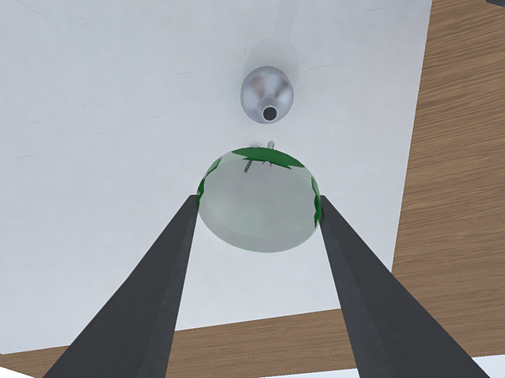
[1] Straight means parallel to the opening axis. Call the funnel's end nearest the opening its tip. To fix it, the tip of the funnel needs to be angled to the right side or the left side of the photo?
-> It needs to be angled to the left side.

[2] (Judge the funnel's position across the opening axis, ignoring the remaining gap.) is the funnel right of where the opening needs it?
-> no

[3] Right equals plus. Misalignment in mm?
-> -3.4 mm

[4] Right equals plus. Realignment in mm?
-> 3.4 mm

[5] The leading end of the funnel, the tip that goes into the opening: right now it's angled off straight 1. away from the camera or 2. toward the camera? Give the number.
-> 1
